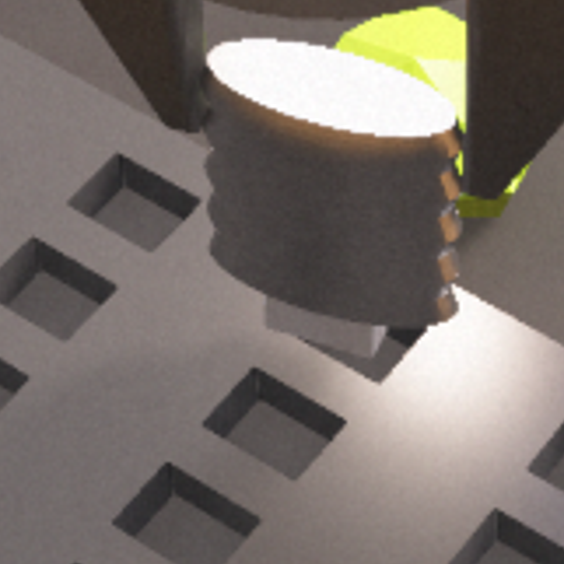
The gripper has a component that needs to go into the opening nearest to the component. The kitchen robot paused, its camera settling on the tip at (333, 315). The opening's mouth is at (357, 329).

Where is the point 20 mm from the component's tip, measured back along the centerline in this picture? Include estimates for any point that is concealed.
(332, 224)
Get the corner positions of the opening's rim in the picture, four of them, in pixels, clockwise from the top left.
(336, 275), (430, 327), (379, 385), (285, 331)
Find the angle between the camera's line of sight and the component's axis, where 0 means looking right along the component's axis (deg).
40
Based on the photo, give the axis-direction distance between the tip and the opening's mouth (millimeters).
8.7
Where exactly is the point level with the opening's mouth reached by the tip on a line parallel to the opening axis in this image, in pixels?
(337, 349)
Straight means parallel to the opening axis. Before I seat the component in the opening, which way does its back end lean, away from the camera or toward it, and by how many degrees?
Away from the camera, by 4 degrees.
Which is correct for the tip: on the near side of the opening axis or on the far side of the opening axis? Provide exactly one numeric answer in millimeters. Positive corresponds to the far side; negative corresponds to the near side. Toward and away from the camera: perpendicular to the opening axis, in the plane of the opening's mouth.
-3.3
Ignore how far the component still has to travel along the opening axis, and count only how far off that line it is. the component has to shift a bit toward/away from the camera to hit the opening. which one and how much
away, 3.3 mm
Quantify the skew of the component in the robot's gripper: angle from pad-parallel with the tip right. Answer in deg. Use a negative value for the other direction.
0
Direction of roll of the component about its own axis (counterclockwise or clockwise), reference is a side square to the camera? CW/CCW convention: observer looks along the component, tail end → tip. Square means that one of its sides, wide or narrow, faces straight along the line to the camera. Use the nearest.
clockwise
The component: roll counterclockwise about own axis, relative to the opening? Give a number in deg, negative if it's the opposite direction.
16
